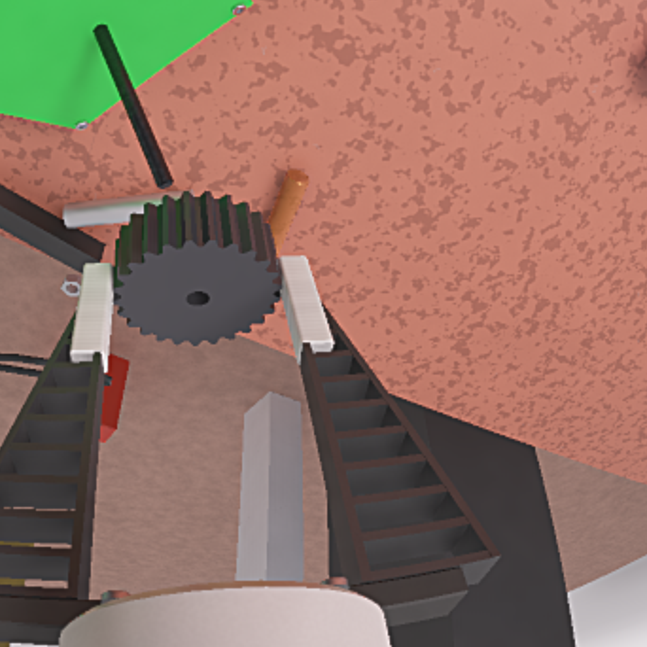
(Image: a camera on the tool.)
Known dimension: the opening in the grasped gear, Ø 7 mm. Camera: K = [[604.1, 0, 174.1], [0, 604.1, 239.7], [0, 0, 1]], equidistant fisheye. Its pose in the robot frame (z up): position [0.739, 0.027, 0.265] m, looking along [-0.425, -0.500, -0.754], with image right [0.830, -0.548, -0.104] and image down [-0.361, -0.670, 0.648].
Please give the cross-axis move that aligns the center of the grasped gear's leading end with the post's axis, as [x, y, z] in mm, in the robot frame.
[-2.1, -2.7, -2.4]

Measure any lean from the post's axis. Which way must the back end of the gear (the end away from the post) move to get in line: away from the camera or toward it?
Away from the camera

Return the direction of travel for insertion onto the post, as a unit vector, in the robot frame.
[-0.08, 0.69, -0.72]

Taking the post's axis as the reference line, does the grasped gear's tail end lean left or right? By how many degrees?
14° left

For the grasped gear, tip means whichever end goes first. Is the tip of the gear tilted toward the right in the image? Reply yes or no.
yes

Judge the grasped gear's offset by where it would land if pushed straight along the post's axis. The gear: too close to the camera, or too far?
Too close

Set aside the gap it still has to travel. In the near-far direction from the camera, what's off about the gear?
It's too near the camera.
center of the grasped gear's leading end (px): (194, 249)
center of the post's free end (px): (166, 185)
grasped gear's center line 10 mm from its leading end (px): (196, 273)
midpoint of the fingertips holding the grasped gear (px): (195, 270)
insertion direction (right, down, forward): [-0.37, -0.90, 0.24]
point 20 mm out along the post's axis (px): (188, 239)
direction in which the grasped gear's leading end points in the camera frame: [-0.02, -0.73, 0.69]

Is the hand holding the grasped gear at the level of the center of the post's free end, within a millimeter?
no
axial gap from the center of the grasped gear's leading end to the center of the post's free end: 25 mm
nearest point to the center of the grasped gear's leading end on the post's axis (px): (194, 252)
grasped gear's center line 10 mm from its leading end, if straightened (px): (206, 278)
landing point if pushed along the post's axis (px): (166, 181)
